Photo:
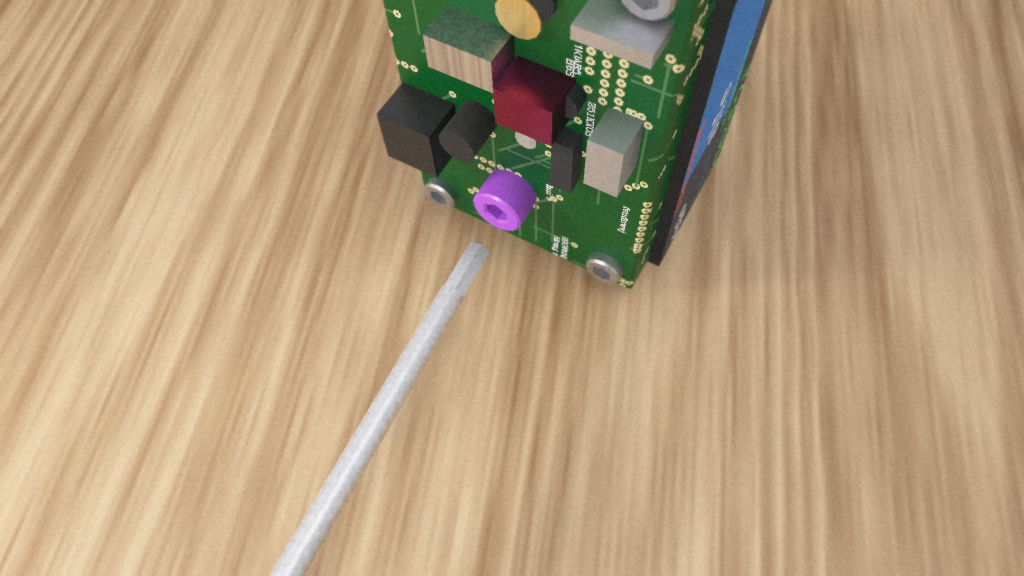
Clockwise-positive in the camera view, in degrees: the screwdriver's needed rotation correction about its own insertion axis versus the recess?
-17°

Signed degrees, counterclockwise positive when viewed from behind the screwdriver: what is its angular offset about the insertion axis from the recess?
-17

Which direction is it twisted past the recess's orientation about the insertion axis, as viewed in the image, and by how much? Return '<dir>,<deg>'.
clockwise,17

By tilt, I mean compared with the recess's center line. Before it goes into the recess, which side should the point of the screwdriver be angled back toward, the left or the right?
It should be angled back toward the right.

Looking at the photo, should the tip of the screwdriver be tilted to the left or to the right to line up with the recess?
To the right.

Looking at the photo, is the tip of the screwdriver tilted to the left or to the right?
To the left.

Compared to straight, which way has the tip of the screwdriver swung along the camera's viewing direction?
Away from the camera

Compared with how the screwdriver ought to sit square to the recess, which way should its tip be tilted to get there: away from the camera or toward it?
Toward it

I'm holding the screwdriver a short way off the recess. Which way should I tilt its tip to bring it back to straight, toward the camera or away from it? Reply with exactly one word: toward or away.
toward

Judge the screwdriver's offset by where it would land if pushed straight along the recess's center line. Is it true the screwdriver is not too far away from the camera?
No
